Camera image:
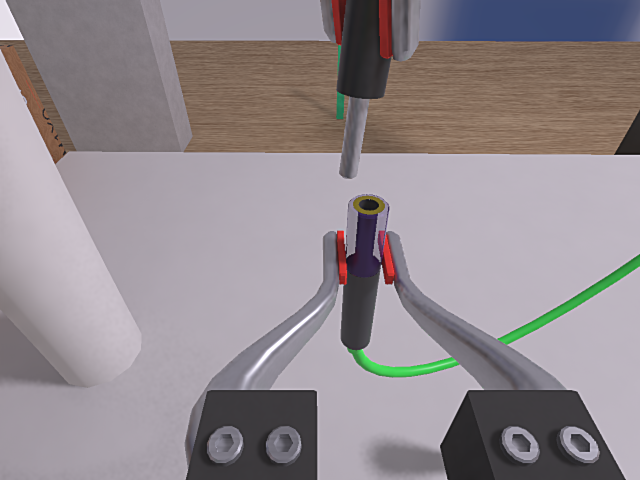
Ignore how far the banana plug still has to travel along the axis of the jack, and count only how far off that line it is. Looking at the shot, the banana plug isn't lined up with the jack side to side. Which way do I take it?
Right

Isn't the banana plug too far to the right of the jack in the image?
No

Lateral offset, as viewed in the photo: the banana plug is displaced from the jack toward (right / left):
Left

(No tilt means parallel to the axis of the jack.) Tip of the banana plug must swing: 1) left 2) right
2

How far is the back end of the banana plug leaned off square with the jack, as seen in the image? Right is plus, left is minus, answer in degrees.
5°

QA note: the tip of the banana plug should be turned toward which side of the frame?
Right

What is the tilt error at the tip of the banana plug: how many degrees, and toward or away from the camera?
5° toward the camera

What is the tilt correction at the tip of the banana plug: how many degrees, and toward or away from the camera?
5° away from the camera

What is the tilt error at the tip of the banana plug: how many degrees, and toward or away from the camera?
5° toward the camera

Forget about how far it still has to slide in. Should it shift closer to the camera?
Yes

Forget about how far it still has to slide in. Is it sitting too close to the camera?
No

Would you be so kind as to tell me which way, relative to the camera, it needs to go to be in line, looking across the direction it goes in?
Toward the camera
